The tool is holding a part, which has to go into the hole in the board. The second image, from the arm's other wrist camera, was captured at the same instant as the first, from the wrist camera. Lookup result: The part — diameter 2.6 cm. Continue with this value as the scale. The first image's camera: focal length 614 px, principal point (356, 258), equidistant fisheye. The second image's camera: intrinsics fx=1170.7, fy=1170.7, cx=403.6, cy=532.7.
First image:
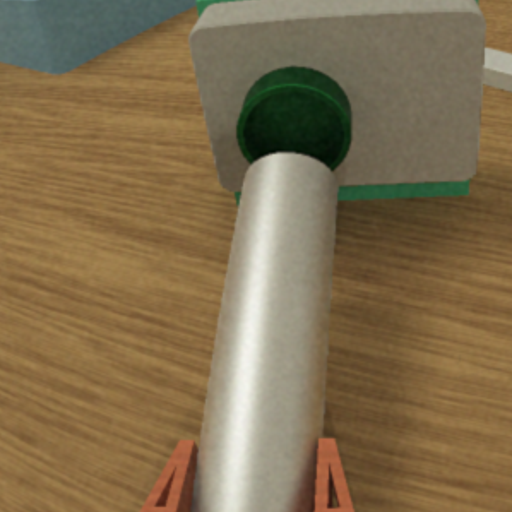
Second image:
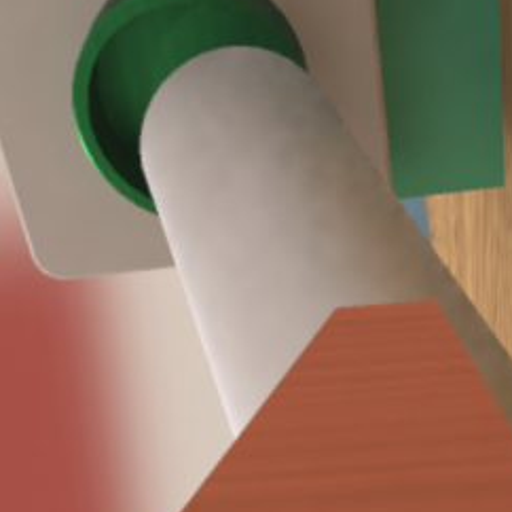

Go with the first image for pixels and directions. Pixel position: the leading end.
(290, 186)
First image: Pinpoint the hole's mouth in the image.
(293, 136)
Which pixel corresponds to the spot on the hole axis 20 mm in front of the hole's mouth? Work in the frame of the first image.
(287, 175)
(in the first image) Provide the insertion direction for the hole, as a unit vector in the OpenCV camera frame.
[0.00, -0.67, 0.74]
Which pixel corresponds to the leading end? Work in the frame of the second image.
(240, 147)
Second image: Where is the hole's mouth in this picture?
(192, 113)
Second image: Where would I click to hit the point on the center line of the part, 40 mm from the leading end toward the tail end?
(311, 287)
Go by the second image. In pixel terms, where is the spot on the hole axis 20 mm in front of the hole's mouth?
(183, 166)
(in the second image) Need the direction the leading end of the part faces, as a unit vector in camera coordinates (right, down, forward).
[-0.29, -0.62, 0.73]
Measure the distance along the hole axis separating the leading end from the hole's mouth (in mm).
14.8 mm
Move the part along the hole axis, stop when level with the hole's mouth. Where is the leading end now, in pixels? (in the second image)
(242, 109)
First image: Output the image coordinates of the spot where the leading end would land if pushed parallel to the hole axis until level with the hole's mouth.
(295, 157)
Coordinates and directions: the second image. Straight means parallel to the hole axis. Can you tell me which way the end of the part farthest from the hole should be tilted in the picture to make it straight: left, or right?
Left
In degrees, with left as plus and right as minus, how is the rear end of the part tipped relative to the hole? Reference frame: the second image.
-12°
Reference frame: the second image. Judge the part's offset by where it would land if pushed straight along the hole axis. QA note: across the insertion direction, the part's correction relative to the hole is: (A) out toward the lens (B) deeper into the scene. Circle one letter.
B
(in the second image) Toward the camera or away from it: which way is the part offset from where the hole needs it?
Toward
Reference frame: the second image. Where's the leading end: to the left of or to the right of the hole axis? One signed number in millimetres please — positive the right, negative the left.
6.9
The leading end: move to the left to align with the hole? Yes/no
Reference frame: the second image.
Yes
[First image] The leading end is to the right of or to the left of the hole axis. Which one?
Right
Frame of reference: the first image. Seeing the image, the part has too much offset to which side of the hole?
The right
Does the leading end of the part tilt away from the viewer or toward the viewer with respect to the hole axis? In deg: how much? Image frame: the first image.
Toward, 12 degrees
